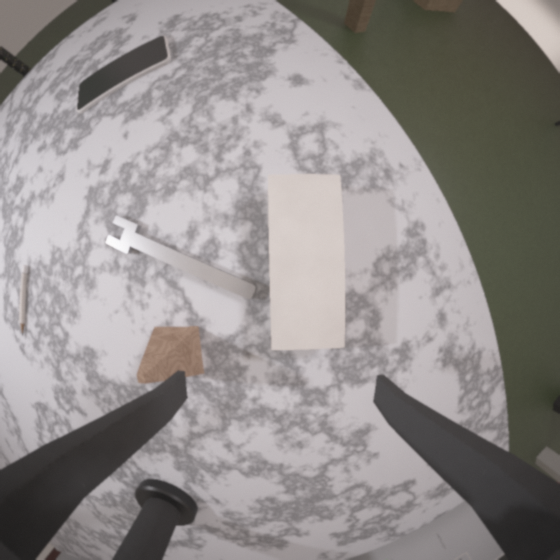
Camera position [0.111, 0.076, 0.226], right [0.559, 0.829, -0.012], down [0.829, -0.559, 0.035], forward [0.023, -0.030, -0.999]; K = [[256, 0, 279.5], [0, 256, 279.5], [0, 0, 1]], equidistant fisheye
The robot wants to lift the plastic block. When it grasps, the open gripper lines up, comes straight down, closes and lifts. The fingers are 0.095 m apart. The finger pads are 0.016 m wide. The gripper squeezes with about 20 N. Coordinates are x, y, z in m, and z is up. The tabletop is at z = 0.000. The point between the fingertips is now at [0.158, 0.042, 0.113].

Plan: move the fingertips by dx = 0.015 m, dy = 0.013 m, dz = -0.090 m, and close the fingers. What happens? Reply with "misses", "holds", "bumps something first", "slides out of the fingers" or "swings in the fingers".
holds
